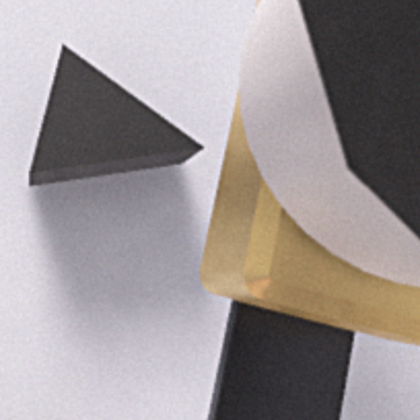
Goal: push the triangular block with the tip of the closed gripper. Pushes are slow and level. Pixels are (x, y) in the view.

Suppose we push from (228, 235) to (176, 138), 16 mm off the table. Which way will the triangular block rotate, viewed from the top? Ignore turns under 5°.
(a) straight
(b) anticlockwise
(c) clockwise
b

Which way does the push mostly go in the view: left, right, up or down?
up
